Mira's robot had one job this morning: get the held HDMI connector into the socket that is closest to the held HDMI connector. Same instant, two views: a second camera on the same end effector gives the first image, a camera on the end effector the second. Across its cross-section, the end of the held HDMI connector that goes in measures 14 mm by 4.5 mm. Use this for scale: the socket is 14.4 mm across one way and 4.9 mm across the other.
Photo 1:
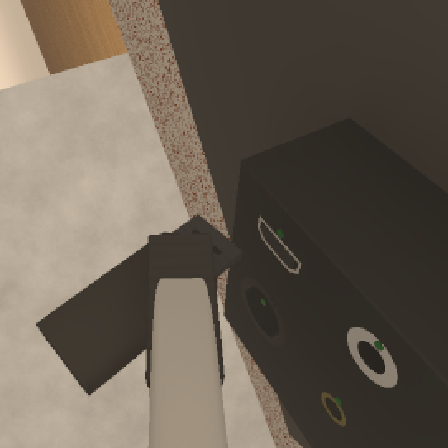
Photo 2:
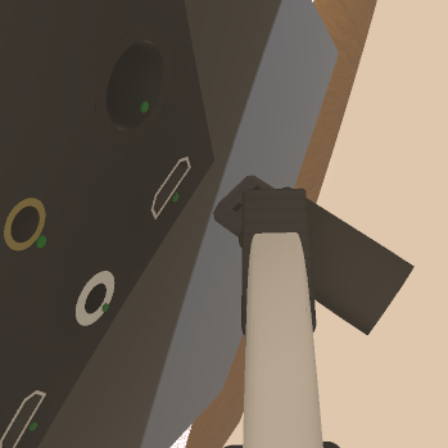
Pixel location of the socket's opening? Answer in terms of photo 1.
(277, 247)

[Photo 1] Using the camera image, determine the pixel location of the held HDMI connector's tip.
(219, 237)

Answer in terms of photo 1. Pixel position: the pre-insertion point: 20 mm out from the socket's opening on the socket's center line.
(203, 281)

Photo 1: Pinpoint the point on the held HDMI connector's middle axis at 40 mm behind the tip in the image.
(72, 350)

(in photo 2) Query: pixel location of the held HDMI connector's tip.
(233, 194)

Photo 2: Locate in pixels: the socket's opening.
(170, 184)

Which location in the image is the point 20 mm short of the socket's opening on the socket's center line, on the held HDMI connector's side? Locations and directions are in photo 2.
(250, 216)

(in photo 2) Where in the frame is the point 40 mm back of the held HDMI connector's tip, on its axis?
(381, 293)

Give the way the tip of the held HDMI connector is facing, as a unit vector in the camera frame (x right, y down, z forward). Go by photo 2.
[-0.77, -0.49, 0.41]

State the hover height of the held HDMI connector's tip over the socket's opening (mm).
12.4 mm

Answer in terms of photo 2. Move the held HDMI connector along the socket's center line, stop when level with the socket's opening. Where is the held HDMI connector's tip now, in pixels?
(187, 176)

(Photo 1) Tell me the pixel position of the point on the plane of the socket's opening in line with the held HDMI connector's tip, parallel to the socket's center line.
(265, 217)

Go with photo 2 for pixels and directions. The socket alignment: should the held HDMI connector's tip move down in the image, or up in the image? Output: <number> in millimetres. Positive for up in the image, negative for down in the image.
-3.2

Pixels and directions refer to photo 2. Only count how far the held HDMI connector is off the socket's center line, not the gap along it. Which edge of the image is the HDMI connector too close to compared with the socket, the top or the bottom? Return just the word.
top

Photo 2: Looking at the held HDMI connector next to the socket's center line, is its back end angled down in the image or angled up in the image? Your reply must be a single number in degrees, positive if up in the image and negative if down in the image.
-12

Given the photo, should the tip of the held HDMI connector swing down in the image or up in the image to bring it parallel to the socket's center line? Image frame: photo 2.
down

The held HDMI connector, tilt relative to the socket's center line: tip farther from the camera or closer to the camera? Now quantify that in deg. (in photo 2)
farther, 7°

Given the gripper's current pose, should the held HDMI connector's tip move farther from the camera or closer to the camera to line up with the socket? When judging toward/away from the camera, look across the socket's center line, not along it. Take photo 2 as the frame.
closer

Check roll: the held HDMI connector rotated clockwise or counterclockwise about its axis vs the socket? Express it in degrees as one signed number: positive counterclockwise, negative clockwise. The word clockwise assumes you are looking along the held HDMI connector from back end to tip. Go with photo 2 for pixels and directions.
-3
